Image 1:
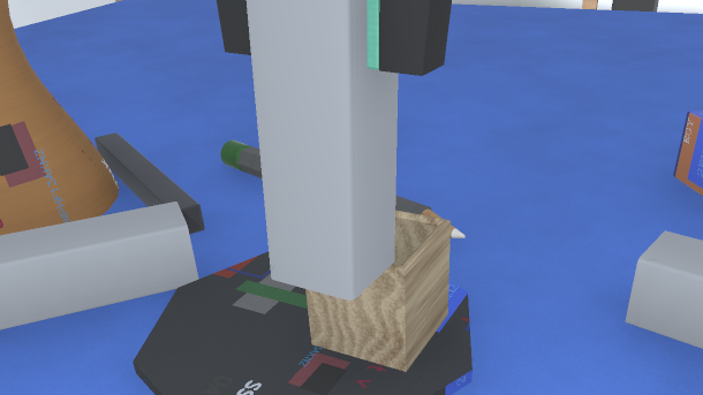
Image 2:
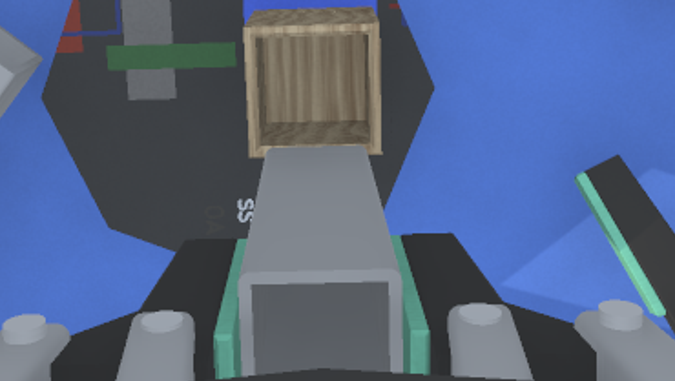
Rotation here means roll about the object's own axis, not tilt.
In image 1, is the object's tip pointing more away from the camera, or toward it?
Away

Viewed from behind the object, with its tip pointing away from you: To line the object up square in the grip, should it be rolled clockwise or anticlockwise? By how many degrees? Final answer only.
0°
